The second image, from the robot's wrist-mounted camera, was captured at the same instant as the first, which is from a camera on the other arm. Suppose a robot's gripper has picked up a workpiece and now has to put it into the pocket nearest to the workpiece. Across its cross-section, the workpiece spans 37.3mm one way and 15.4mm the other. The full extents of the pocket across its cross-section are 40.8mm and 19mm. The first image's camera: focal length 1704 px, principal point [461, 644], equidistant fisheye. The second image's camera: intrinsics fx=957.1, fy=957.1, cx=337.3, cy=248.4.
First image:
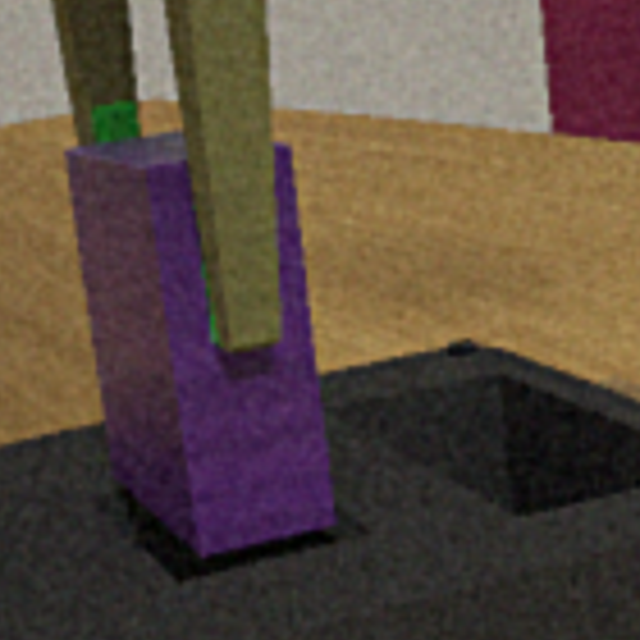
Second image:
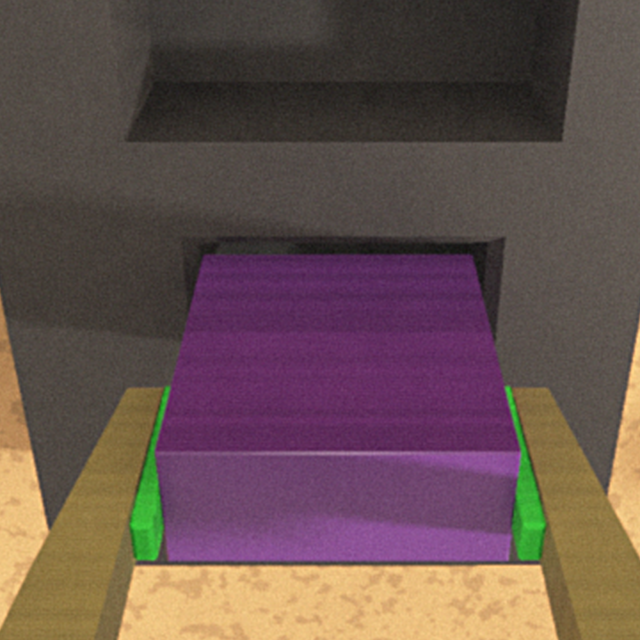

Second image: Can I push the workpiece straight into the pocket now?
Yes. It's lined up and straight, so guide it straight in.
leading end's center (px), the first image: [216, 499]
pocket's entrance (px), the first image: [209, 505]
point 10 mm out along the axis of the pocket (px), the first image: [197, 422]
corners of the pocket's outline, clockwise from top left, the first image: [90, 482], [231, 448], [351, 532], [182, 574]
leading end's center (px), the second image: [337, 301]
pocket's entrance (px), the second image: [343, 306]
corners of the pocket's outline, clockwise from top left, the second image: [196, 249], [490, 249], [480, 360], [205, 360]
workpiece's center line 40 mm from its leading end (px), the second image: [337, 500]
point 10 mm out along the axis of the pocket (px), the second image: [343, 347]
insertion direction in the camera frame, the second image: [0.00, -0.49, 0.87]
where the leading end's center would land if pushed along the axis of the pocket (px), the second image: [337, 300]
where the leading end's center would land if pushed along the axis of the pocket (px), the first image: [216, 501]
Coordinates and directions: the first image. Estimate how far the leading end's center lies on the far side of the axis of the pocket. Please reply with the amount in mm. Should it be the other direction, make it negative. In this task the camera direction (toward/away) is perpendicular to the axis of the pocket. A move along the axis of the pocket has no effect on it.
1.0
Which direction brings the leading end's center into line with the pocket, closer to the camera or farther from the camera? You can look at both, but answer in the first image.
closer
